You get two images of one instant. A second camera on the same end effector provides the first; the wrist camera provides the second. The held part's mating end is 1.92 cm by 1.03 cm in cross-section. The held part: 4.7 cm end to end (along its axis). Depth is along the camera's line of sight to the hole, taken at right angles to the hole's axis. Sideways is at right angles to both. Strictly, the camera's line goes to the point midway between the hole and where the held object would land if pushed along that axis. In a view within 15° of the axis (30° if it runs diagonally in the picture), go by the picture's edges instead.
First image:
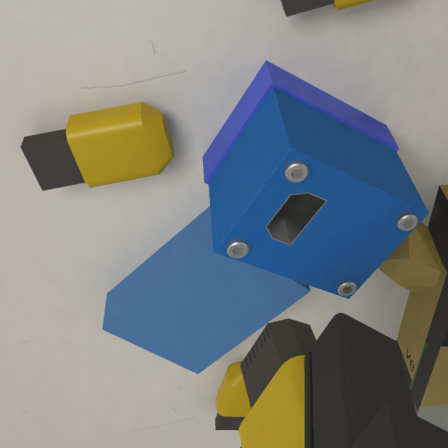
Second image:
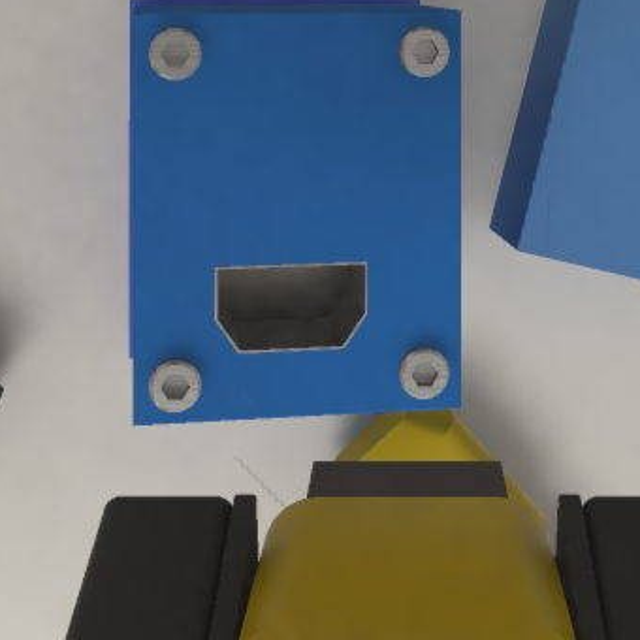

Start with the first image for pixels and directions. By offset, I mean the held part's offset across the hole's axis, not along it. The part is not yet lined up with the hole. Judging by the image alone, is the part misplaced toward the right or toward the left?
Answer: Toward the left

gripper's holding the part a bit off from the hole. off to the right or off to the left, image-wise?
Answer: to the left

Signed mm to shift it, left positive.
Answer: -12.7 mm

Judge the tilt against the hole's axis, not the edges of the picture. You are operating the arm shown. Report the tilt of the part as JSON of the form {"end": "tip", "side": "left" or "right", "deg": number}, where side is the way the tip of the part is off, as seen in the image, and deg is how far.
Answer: {"end": "tip", "side": "left", "deg": 7.1}

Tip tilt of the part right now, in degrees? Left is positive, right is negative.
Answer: +7.1°

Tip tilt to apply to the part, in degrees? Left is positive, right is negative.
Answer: -7.1°

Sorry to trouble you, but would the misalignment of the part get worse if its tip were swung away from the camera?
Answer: Yes

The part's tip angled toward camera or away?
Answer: away
